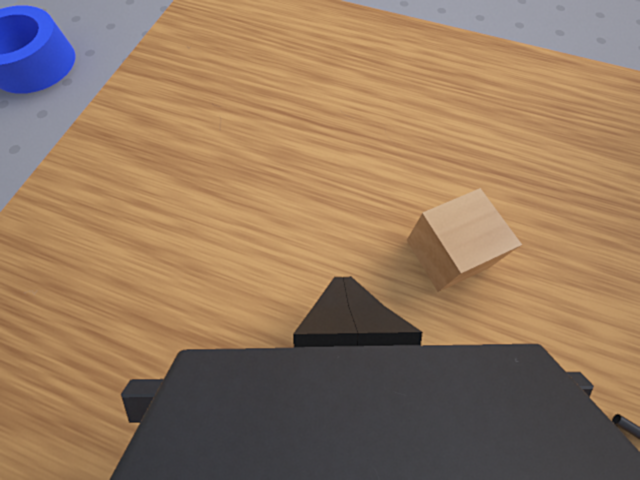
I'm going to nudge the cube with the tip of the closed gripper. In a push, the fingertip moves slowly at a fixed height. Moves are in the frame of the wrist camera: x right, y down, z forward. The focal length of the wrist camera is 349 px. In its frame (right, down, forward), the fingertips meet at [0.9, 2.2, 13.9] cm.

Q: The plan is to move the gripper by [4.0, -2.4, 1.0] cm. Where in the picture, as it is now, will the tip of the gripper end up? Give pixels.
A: [435, 235]

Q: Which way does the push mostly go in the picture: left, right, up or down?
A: right

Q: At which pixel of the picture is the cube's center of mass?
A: [458, 242]

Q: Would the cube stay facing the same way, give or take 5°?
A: No.

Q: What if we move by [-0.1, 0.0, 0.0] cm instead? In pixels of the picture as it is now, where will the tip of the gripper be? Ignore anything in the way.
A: [338, 293]

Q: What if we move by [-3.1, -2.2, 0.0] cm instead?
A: [264, 239]

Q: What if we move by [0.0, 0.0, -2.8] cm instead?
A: [348, 307]

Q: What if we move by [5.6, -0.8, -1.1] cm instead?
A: [497, 275]

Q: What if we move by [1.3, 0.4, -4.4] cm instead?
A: [400, 335]
